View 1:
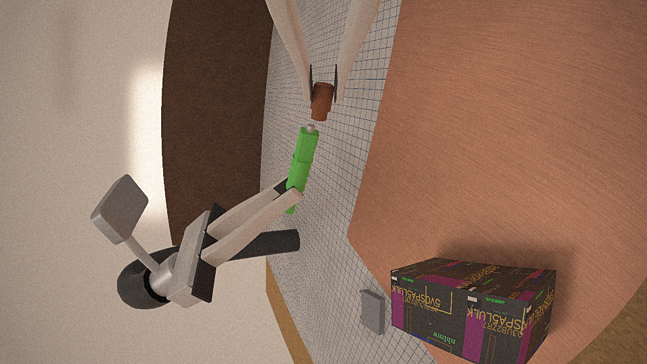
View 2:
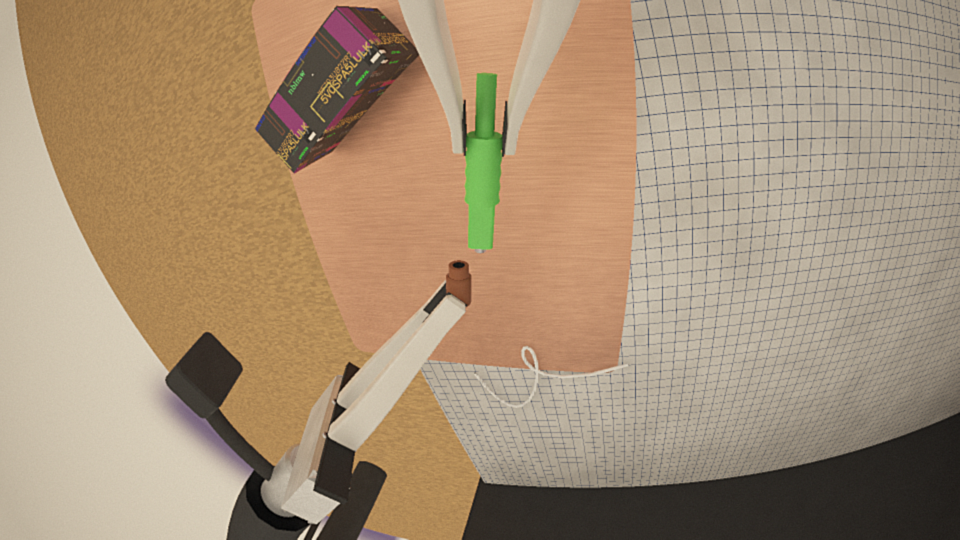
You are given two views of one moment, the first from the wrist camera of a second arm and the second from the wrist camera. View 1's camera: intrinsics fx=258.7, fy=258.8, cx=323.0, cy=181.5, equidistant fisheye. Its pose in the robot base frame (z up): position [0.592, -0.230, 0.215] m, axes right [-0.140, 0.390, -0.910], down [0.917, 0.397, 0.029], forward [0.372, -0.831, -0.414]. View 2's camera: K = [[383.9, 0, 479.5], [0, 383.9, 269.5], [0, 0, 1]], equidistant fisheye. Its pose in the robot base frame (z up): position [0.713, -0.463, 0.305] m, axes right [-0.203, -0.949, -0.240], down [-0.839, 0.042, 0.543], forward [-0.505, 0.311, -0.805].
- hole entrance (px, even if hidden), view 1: [318, 118]
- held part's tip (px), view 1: [311, 125]
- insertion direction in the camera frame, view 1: [0.17, -0.81, -0.57]
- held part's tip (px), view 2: [480, 250]
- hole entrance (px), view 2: [458, 265]
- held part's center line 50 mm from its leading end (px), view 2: [483, 154]
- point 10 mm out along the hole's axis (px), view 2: [458, 248]
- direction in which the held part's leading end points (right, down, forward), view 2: [-0.03, 0.81, 0.59]
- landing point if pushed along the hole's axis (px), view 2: [479, 268]
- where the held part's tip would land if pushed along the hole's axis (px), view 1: [313, 112]
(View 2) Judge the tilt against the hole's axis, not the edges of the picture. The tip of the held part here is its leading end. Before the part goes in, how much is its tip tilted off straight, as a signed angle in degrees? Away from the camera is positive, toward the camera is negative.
+5.6°
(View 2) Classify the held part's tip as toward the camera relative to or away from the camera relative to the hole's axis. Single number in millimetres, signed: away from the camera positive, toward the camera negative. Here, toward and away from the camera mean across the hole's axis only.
-2.7
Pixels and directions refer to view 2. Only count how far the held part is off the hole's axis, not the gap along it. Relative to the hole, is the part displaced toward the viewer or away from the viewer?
Toward the viewer
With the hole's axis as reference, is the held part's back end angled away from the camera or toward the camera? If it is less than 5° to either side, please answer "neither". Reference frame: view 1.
neither
